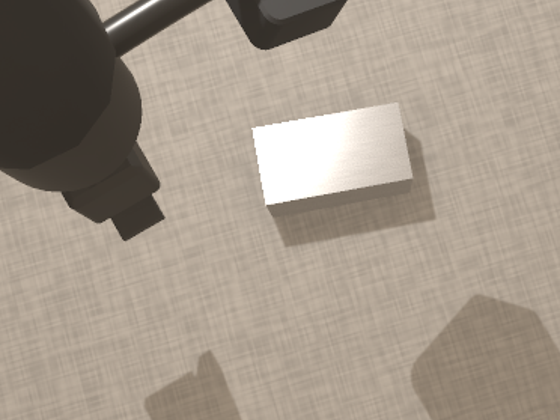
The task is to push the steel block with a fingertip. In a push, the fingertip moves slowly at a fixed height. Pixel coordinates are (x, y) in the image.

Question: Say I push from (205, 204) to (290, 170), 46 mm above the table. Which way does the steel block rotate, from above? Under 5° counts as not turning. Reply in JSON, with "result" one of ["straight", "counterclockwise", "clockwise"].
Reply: {"result": "straight"}
